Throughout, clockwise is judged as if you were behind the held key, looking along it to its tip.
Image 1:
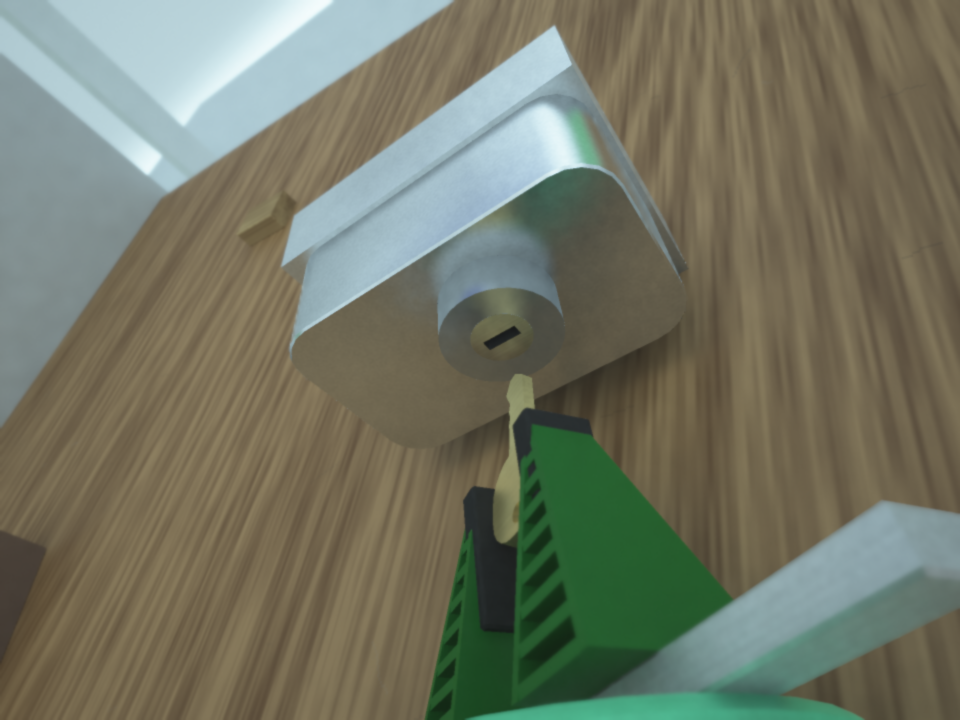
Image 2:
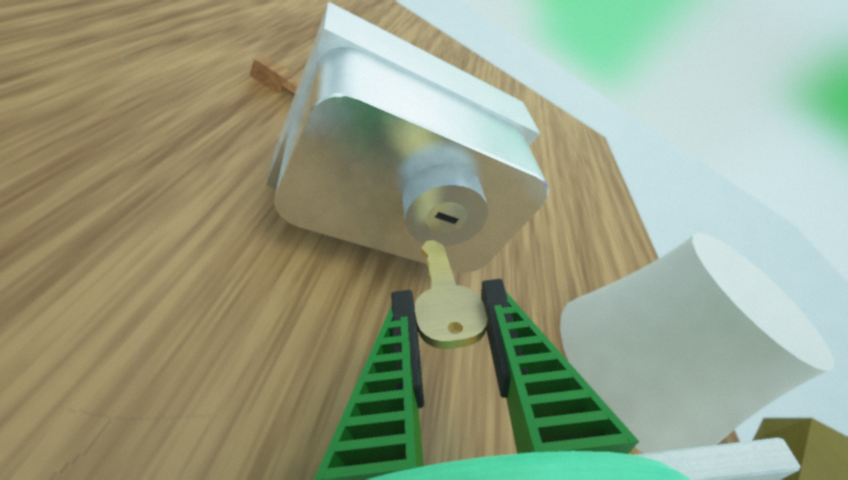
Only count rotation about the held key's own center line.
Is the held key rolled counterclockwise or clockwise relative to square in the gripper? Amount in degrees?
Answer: 4° clockwise
